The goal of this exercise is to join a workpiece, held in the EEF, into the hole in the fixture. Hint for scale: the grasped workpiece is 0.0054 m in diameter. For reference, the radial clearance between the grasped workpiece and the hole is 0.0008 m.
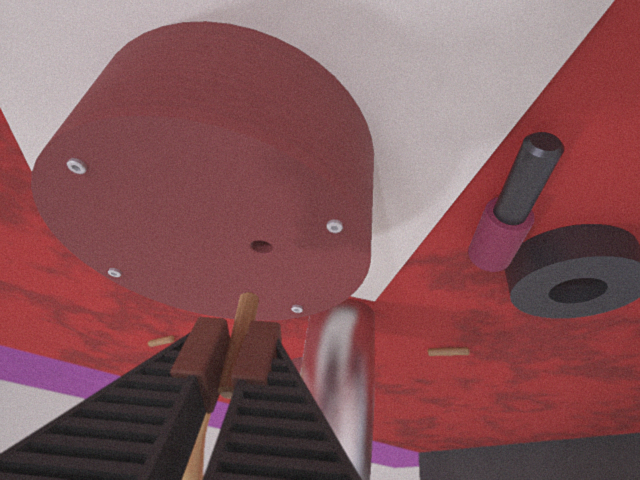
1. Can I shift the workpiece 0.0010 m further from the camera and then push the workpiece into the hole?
Not yet. Tilt the workpiece's tail end 10° further from the camera, pivoting on its tip. Then make that move, and guide it straight in.

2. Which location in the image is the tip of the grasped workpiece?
[250, 296]

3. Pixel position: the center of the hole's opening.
[261, 247]

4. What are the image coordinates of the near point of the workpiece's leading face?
[250, 292]

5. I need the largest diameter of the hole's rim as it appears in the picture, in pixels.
23 px

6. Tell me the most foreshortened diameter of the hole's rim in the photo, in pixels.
13 px

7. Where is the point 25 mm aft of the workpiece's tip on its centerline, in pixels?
[232, 380]

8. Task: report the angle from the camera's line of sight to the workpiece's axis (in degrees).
54°

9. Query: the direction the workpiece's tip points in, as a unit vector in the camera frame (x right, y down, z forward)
[0.04, -0.70, 0.71]

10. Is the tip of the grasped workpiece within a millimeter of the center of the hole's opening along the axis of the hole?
no

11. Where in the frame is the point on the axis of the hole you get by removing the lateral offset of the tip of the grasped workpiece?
[250, 297]

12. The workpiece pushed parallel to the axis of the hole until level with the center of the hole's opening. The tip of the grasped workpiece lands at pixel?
[261, 245]
